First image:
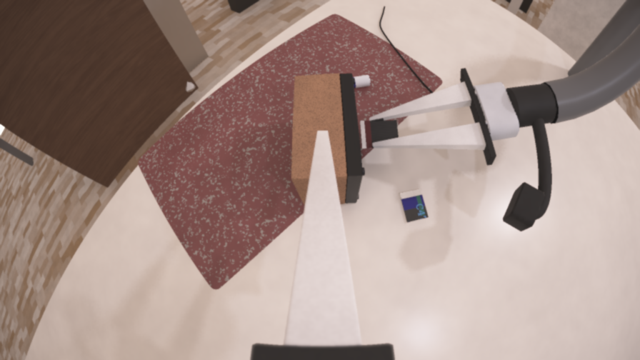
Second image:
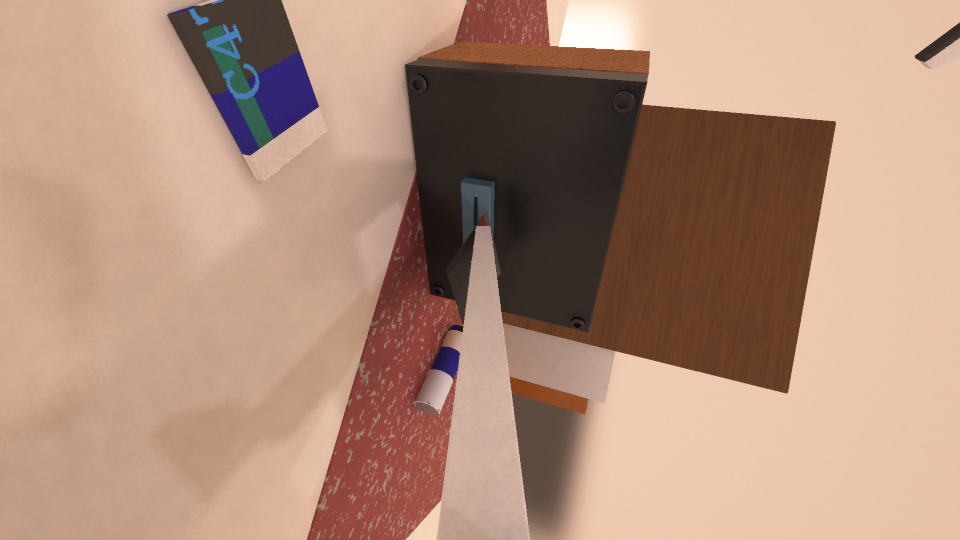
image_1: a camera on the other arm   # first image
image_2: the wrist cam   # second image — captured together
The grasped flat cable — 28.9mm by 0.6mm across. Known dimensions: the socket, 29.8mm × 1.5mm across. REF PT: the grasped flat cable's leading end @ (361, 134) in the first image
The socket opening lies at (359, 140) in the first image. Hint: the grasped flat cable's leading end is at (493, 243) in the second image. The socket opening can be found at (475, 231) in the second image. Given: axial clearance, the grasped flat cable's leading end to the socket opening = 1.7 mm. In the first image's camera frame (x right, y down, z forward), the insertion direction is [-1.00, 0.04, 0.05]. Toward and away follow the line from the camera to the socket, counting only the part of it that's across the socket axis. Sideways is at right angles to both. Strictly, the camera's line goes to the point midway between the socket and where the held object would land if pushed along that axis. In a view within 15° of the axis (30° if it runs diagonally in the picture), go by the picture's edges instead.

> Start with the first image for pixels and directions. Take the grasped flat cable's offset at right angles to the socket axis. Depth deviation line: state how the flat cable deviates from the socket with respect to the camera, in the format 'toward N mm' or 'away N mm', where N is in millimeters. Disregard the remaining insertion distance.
toward 5.7 mm
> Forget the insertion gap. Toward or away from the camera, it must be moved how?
Away from the camera
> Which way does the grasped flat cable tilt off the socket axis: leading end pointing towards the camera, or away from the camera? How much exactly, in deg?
0 degrees
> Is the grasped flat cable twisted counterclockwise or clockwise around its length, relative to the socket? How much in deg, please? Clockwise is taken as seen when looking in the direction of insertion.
counterclockwise, 12 degrees
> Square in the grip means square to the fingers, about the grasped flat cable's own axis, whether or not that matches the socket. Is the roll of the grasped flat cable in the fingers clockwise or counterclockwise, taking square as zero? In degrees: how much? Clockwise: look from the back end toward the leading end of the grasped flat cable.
counterclockwise, 12 degrees
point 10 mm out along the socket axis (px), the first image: (368, 140)
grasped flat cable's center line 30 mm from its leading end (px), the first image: (390, 133)
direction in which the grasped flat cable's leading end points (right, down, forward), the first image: [-1.00, 0.04, 0.05]
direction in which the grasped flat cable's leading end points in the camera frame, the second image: [0.33, -0.57, 0.75]
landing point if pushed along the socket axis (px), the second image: (495, 240)
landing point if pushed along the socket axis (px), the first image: (359, 134)
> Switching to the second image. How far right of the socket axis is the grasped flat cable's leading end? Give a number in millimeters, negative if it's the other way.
8.6
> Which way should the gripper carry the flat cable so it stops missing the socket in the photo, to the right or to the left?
It should carry it to the left.
